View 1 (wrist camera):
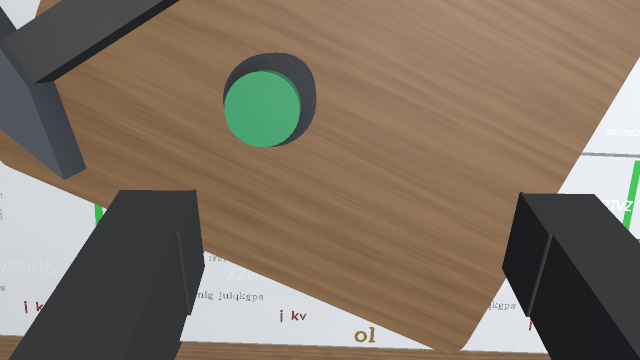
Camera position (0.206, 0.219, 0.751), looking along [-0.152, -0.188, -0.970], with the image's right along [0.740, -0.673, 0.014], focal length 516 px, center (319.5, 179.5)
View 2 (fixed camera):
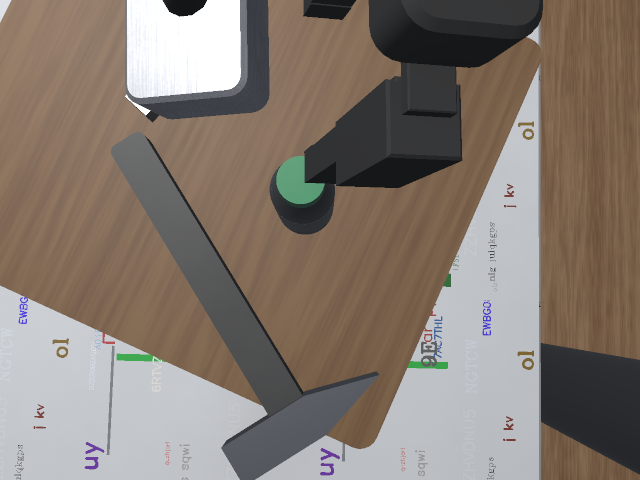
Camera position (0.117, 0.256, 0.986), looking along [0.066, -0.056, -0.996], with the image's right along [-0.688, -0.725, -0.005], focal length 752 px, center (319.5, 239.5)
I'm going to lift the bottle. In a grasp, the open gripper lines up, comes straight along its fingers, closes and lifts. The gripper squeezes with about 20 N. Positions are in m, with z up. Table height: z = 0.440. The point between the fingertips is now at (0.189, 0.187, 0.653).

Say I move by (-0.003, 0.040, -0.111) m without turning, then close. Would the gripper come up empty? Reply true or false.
false
